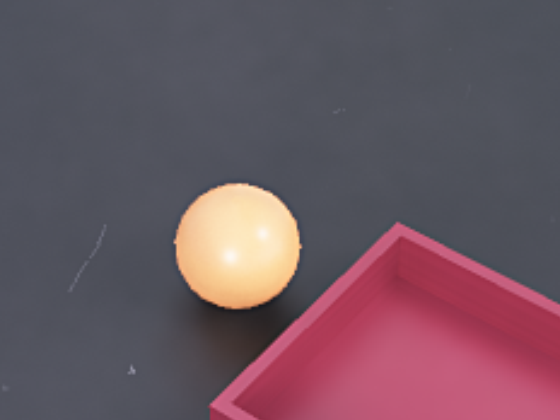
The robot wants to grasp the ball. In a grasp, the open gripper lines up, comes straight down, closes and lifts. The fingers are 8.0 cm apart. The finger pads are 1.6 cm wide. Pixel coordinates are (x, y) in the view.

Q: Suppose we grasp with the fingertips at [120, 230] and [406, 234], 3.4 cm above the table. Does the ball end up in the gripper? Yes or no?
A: No
